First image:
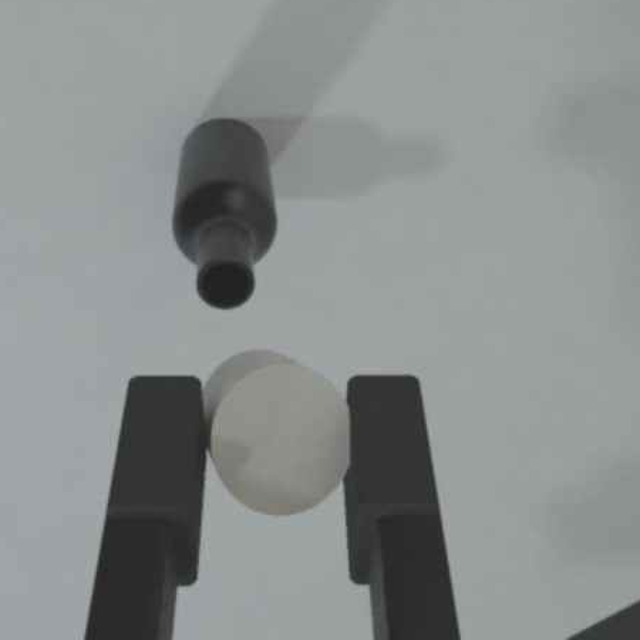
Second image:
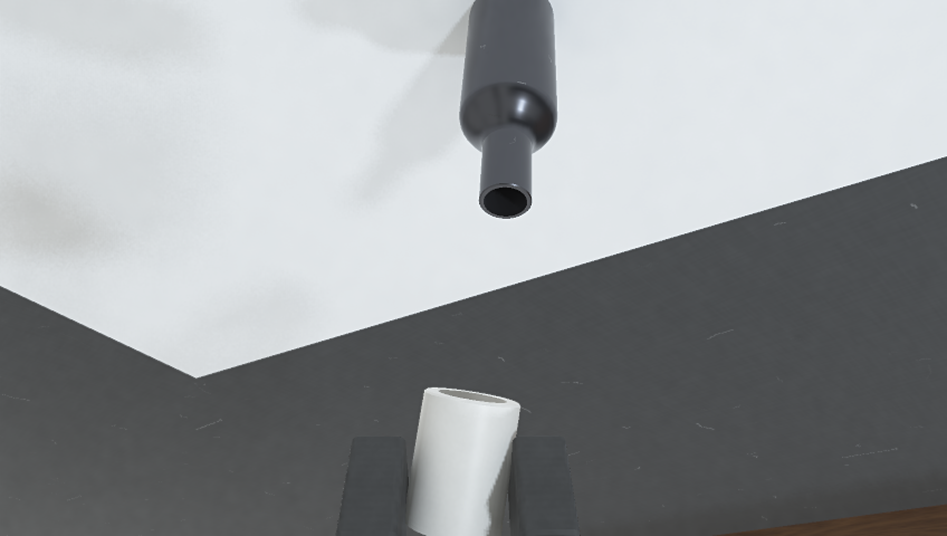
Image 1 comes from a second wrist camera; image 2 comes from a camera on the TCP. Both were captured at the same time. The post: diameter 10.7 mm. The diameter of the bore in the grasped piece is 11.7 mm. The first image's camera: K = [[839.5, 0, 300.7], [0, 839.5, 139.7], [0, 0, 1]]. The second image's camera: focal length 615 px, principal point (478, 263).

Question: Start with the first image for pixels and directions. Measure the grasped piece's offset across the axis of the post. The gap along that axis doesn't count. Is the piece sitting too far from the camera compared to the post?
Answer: No
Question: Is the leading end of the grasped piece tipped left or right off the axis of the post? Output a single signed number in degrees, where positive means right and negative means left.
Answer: -6
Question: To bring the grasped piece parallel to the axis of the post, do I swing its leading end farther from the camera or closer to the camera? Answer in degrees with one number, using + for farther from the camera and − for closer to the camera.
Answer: -29
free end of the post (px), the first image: (225, 284)
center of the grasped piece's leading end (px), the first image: (258, 410)
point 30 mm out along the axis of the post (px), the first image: (226, 386)
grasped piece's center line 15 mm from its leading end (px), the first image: (275, 429)
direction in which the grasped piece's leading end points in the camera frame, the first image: [-0.19, 0.16, 0.97]
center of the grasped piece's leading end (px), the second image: (472, 396)
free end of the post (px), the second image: (505, 202)
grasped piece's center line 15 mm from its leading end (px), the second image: (458, 487)
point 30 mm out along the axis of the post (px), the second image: (500, 333)
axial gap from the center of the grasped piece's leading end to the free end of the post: 40 mm
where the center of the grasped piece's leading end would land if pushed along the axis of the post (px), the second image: (483, 212)
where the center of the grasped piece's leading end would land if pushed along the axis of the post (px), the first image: (248, 266)
